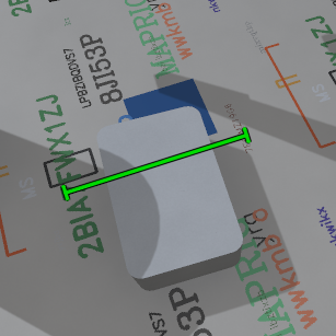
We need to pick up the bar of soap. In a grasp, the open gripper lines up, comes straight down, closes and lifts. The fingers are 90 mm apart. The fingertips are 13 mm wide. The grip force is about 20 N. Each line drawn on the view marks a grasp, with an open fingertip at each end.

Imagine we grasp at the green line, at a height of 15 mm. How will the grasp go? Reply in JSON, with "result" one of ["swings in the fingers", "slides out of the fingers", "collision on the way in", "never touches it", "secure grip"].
{"result": "secure grip"}
